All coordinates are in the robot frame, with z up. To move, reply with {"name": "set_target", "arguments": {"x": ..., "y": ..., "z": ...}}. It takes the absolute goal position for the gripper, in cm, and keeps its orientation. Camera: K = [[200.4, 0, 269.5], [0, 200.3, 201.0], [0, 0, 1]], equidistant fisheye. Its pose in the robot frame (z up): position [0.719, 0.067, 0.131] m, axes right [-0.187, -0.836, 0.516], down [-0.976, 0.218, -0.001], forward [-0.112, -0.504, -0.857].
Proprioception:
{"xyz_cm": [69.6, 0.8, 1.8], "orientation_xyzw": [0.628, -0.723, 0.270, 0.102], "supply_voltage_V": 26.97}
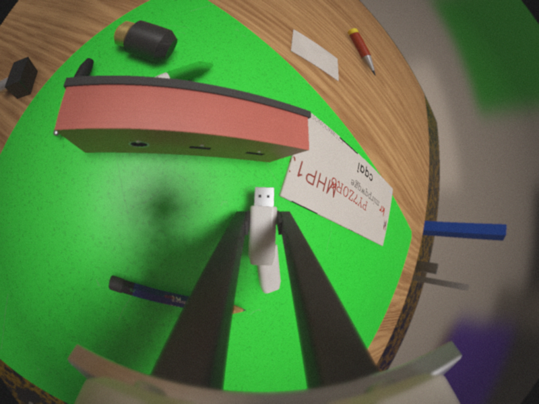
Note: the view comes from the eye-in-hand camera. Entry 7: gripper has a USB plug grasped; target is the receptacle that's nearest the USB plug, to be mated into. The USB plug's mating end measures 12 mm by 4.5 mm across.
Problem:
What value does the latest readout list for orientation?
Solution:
[0.628, -0.723, 0.270, 0.102]
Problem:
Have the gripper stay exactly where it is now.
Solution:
{"name": "set_target", "arguments": {"x": 69.6, "y": 0.8, "z": 1.8}}
